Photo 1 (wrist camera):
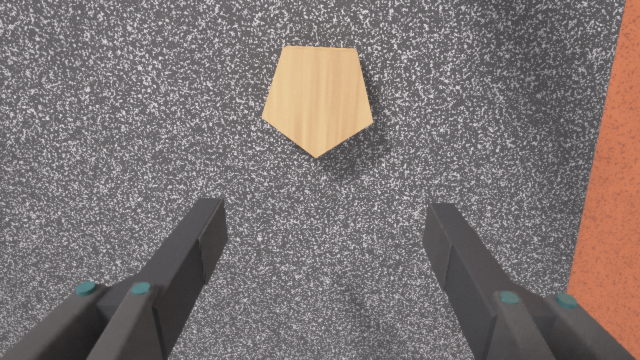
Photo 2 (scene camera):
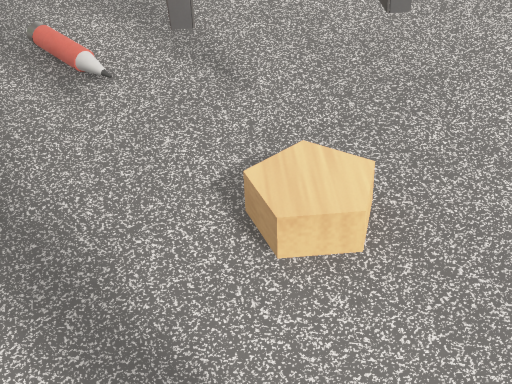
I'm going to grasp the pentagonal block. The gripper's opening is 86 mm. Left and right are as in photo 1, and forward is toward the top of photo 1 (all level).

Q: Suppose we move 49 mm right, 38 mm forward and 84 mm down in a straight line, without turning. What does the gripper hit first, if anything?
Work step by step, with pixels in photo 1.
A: Path of the gripper's tip: [325, 221] to [408, 95]
Height above the table: 91 mm to 7 mm
After 85 mm, a finger hits the pentagonal block at [320, 94].
Answer: The pentagonal block
